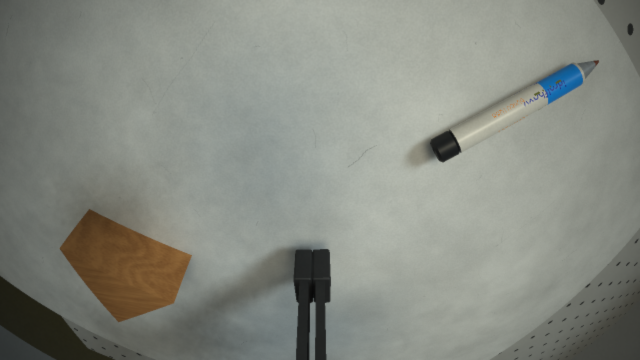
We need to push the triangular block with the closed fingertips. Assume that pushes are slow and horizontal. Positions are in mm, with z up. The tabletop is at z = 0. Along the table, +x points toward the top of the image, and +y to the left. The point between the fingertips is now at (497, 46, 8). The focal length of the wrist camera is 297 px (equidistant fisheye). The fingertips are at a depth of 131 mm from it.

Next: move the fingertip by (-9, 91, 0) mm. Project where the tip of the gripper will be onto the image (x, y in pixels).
(144, 264)

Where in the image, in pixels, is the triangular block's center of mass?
(125, 272)

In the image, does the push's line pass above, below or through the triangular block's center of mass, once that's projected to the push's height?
Through it

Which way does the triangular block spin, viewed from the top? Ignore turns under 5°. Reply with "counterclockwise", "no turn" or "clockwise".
no turn
